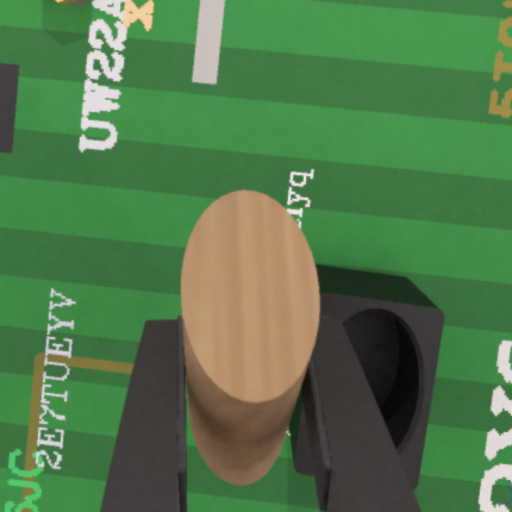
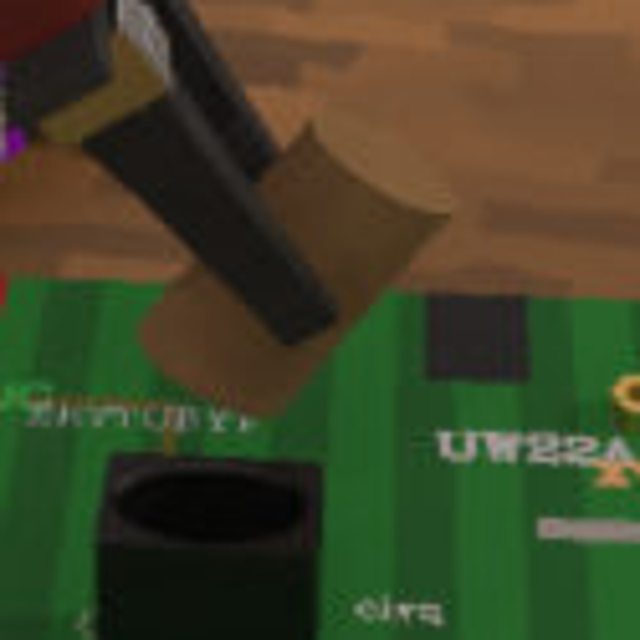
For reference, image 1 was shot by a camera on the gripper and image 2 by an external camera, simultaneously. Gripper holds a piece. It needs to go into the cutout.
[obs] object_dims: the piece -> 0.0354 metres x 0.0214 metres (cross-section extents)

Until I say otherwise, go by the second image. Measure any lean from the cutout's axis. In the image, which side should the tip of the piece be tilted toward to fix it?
Right

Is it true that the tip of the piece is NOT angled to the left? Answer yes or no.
no

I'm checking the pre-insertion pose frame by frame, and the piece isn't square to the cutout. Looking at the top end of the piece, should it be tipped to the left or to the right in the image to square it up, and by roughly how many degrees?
To the left, about 34°

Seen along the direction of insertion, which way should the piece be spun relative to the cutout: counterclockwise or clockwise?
It should be spun clockwise.

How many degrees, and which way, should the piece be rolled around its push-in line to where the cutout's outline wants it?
10° clockwise.

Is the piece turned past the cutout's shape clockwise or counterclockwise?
counterclockwise

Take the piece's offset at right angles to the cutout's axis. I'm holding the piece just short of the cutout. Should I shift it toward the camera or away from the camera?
I should shift it toward the camera.

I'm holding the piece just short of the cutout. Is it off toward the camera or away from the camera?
It's off away from the camera.

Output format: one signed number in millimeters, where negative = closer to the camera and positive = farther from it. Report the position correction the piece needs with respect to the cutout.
-29.1
